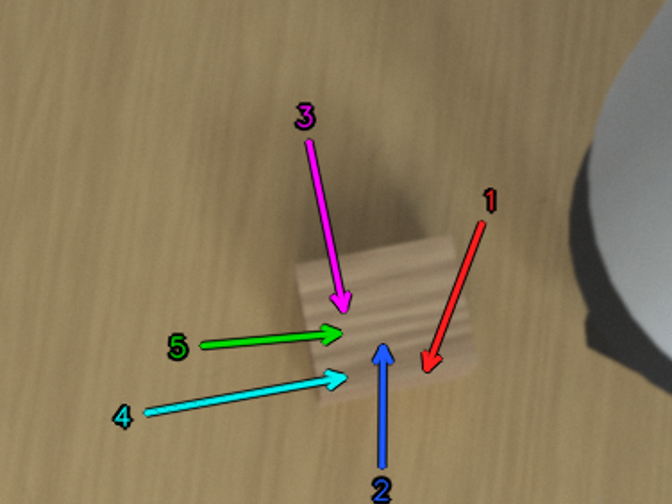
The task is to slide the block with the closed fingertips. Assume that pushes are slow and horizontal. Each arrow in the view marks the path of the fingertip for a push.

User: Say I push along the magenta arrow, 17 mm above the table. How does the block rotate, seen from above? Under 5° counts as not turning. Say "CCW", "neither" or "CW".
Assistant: CCW
